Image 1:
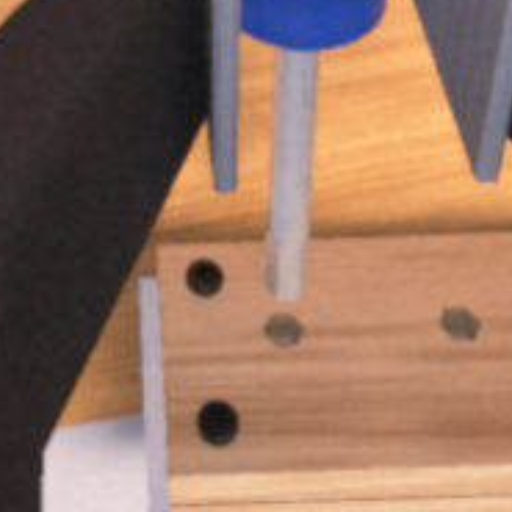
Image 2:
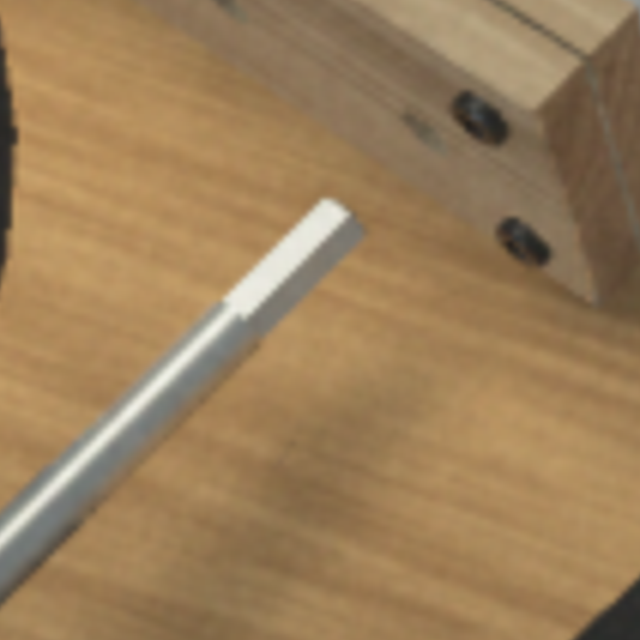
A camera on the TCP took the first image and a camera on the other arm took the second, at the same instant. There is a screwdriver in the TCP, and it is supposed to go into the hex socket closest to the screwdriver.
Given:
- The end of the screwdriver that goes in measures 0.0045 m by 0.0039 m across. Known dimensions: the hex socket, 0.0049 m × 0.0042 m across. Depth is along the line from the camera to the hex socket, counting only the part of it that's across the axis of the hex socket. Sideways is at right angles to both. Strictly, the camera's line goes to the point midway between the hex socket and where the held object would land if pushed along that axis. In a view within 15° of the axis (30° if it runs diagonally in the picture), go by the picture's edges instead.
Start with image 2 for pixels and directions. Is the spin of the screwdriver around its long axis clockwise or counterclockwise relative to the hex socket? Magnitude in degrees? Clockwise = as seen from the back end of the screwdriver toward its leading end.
0°
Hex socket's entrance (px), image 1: (283, 329)
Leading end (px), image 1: (284, 286)
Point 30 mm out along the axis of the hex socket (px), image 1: (293, 150)
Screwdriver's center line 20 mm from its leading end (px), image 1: (291, 163)
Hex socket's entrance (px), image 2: (426, 134)
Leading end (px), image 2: (346, 216)
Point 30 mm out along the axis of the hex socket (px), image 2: (101, 455)
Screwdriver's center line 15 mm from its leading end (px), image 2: (183, 377)
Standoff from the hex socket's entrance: 8.0 mm
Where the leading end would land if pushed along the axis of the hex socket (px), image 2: (428, 135)
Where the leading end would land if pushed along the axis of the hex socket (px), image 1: (282, 329)
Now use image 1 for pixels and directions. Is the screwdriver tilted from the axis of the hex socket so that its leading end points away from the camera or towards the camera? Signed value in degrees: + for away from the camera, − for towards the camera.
0
